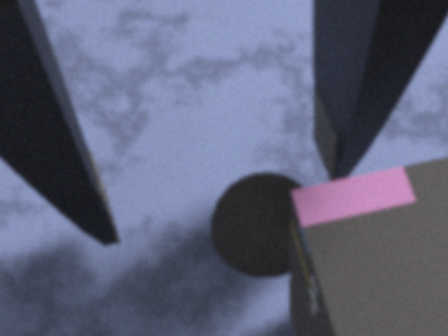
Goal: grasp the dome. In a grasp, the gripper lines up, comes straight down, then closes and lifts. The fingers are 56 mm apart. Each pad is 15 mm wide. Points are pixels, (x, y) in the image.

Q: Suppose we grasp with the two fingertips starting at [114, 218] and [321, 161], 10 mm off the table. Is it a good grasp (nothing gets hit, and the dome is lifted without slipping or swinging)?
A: No
